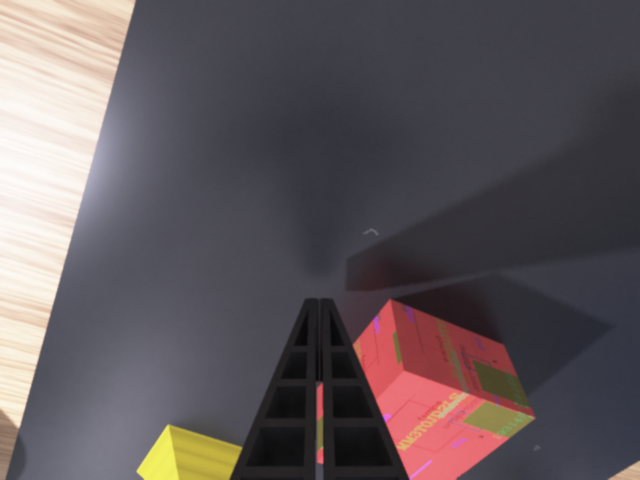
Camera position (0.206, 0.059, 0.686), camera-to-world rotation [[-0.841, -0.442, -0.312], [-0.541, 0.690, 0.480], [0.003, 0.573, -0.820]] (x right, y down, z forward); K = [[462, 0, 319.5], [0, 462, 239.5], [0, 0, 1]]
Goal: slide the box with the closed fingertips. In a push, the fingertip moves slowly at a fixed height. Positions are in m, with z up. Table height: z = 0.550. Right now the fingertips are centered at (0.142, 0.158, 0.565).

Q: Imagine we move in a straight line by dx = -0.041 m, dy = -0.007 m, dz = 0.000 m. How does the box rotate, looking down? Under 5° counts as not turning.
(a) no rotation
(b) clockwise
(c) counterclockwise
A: b
